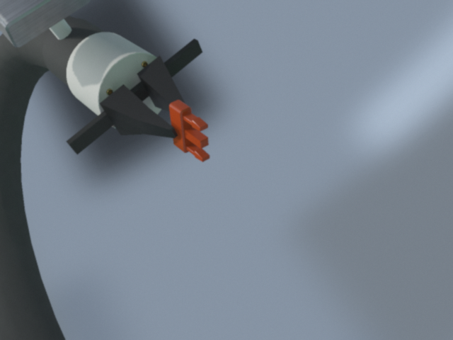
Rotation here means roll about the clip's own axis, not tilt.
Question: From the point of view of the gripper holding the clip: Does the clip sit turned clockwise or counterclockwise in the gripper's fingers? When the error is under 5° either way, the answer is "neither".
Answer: counterclockwise
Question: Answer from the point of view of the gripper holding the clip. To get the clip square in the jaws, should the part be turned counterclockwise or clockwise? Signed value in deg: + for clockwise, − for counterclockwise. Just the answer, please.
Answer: 19
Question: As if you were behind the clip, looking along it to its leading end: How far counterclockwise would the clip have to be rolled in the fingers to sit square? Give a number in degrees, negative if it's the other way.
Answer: -19
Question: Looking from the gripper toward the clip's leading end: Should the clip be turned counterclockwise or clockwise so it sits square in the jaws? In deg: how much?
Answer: clockwise, 19°
